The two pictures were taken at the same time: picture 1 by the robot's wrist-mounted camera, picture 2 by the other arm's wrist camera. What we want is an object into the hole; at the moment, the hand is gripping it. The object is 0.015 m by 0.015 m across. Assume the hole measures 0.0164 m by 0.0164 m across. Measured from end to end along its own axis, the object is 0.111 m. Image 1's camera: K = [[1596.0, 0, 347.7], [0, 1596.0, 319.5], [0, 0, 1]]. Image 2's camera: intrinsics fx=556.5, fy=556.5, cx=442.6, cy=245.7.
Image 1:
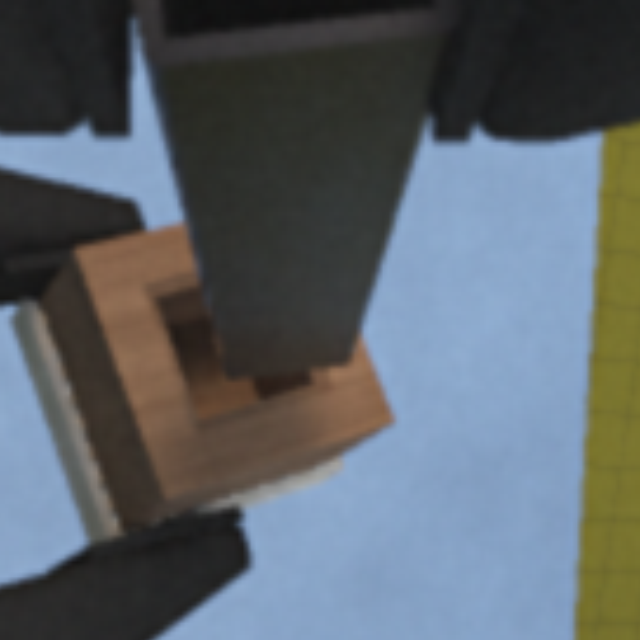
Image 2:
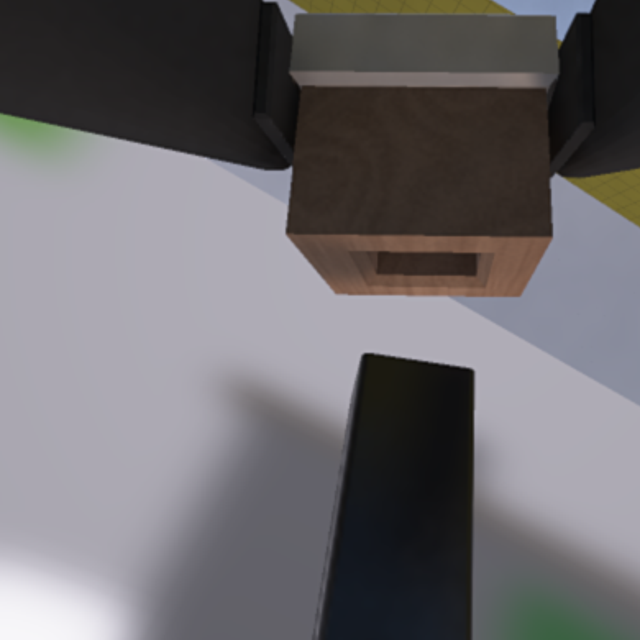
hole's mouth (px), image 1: (239, 337)
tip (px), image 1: (280, 309)
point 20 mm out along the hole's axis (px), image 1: (294, 285)
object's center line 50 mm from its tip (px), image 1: (281, 206)
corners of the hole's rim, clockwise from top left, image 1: (157, 293), (273, 262), (319, 380), (203, 416)
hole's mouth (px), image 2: (424, 271)
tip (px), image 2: (409, 385)
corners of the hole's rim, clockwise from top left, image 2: (361, 254), (482, 256), (476, 285), (376, 284)
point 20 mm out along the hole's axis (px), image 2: (420, 411)
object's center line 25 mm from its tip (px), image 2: (390, 597)
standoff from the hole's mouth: 16.6 mm
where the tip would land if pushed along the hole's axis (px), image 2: (413, 269)
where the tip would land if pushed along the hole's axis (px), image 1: (235, 351)

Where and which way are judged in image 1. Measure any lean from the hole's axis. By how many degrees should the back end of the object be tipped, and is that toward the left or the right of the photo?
19°, toward the right.

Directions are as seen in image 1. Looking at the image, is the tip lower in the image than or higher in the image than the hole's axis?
lower

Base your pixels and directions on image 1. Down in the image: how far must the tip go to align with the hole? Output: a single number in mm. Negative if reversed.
-1.8

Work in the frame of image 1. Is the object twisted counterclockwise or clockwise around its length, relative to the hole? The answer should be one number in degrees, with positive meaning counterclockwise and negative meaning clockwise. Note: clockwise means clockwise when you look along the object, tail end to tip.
-13

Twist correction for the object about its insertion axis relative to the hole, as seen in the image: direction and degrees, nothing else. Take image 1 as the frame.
counterclockwise 13°

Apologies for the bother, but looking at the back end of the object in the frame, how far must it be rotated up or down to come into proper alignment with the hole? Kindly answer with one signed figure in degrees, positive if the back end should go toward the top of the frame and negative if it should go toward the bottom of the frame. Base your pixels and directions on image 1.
+10°

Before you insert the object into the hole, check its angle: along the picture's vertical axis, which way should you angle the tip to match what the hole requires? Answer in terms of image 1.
Down

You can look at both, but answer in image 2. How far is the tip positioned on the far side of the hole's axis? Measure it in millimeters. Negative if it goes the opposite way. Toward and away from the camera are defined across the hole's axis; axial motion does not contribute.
-1.1

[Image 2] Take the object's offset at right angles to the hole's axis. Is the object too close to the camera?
Yes.
